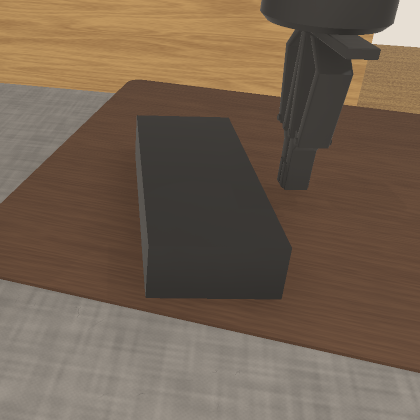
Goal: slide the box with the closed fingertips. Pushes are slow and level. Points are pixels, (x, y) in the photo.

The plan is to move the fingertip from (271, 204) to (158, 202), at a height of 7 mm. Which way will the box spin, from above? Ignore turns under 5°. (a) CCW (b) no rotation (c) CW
b
